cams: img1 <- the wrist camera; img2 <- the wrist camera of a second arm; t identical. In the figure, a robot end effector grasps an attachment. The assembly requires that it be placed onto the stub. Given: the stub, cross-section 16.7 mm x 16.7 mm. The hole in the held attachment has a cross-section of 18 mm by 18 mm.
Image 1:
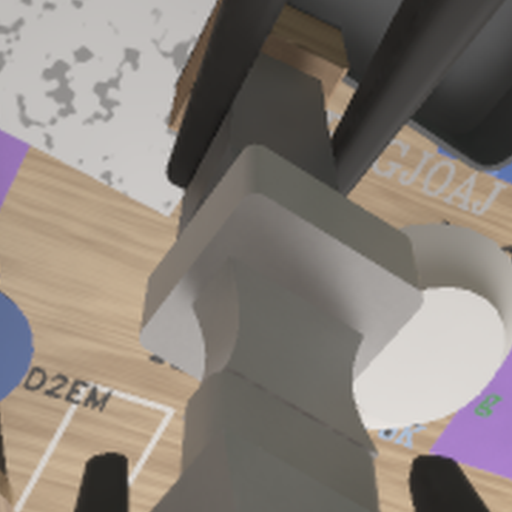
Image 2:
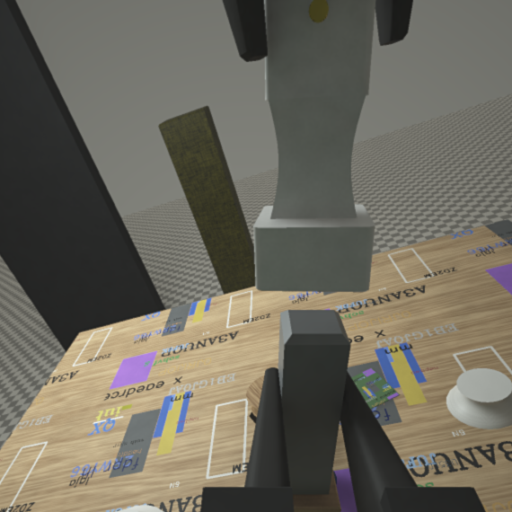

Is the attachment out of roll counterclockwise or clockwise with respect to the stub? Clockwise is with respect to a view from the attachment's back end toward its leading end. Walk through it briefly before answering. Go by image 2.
Across its leading end, its midline runs from [260, 272] to [363, 273]
Matched to the stub, that would run from [260, 275] to [362, 271]
So it's rolled about 7° clockwise
So: clockwise

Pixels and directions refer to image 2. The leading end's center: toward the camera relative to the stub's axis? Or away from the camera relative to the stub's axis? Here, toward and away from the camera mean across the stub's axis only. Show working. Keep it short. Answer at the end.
Image 2: leading end at [311, 273], stub at [313, 321]
Image 1: leading end at [276, 263], stub at [255, 226]
Let g be the gap along the axis, d the offset away from image 2's camera, and s the offset to the right in image 2
s ≈ -1.6 mm
In image 2 it looks 11.6 mm out along the axis: 0.87 g + 0.5 d = 11.6
In image 1 it looks 2.6 mm across the axis (right is positive): -0.6 d - 0.8 s = 2.6
Solving: g = 14.6 mm, d = -2.2 mm
So: toward

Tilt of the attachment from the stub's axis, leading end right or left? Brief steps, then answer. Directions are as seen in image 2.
Leading end at [311, 273]
50 mm back along its center line: [318, 22]
If it were straight, that would be at [331, 18]
The difference has a component of 13.8 px left
At about 5.45 px/mm, that's 13.8 / 5.45 = 2.5 mm
Its back end leans asin(2.5 / 50) = 3° that way, so its leading end points right
So: right

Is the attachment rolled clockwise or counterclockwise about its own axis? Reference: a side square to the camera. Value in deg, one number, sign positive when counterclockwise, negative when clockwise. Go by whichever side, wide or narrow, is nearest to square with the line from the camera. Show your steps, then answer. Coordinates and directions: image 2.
Across its leading end, its midline runs from [260, 272] to [363, 273]
Square to the camera, that would run from [260, 272] to [363, 273]
So it's rolled about 0°
So: 0

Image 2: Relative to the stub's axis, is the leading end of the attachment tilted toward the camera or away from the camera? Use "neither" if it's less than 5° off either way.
neither
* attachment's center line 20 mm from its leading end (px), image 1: [278, 347]
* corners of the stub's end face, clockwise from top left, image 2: [288, 309], [333, 309], [342, 333], [292, 333]
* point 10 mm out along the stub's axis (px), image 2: [316, 287]
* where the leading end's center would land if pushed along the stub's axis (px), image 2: [307, 324]
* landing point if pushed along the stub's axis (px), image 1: [275, 221]
